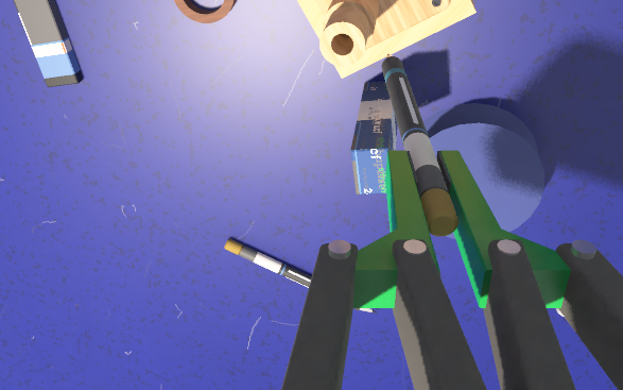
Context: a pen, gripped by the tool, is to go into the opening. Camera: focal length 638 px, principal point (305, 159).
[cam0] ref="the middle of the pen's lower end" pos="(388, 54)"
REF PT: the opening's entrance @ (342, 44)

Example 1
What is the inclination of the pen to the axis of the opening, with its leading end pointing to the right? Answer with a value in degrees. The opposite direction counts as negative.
-9

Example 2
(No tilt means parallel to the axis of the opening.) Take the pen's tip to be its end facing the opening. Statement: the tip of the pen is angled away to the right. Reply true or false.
false

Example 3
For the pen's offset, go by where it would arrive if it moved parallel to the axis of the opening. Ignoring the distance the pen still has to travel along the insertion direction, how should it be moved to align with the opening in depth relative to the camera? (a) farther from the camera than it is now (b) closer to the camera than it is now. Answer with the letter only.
a

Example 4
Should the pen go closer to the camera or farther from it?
Farther

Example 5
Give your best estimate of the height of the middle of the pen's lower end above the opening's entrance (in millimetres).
9.6 mm

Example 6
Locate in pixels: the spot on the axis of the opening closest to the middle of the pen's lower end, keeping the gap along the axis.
(339, 52)

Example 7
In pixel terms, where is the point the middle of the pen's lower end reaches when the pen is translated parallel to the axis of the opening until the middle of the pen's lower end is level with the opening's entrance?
(389, 46)

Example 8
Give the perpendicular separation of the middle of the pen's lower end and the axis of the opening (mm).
18.5 mm
